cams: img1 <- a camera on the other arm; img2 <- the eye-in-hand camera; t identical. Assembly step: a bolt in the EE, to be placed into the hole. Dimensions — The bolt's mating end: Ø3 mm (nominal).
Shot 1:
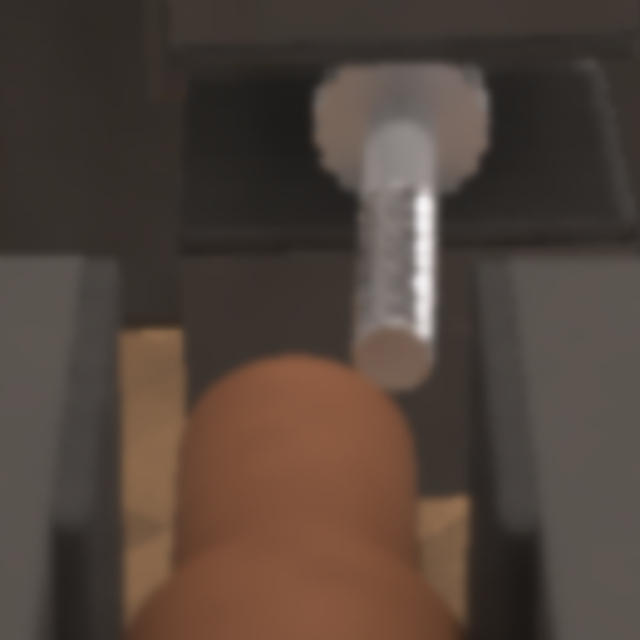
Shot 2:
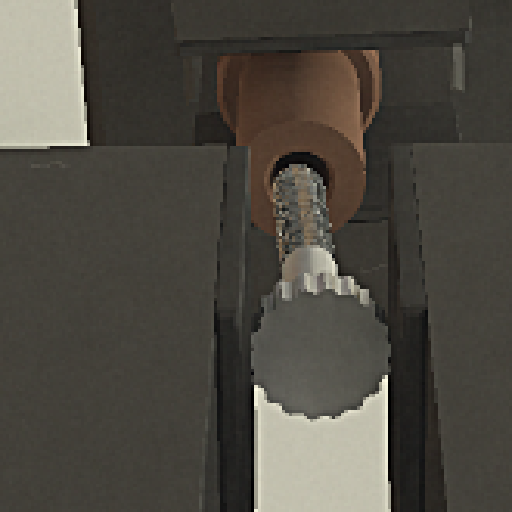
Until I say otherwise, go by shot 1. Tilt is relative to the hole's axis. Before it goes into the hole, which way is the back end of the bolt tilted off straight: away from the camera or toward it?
The back end is tilted 3° toward the camera.
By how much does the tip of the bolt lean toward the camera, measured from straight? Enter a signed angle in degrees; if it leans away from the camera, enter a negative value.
-3°
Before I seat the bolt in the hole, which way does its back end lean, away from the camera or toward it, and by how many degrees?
Toward the camera, by 3 degrees.
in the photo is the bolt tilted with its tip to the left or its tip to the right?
left
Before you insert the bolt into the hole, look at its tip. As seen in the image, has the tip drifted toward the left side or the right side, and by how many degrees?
The left side, 2 degrees
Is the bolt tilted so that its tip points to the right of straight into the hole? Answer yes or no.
no
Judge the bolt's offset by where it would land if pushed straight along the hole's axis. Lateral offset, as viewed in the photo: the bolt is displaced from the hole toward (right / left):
Right
